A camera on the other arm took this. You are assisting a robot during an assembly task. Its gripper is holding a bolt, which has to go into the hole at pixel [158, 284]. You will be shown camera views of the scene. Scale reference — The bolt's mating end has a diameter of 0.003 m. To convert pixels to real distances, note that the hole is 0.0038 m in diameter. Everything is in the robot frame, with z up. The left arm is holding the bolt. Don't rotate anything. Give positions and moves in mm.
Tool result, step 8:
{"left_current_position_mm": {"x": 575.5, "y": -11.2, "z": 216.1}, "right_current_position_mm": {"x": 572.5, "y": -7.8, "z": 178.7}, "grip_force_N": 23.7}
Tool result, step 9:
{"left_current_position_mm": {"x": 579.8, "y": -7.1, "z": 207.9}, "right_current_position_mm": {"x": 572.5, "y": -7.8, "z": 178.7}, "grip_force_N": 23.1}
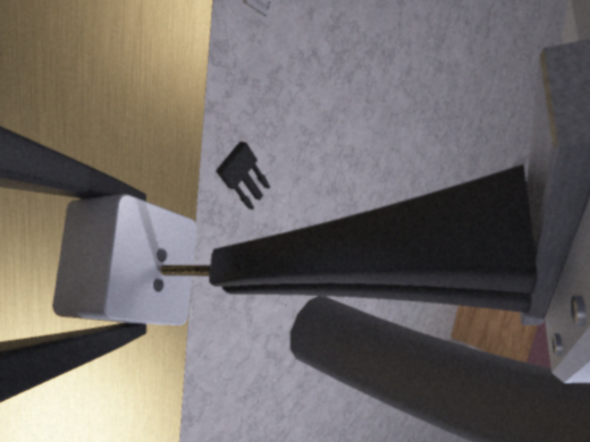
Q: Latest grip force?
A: 23.1 N
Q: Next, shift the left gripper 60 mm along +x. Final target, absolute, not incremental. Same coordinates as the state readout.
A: {"x": 639.8, "y": -7.1, "z": 207.9}
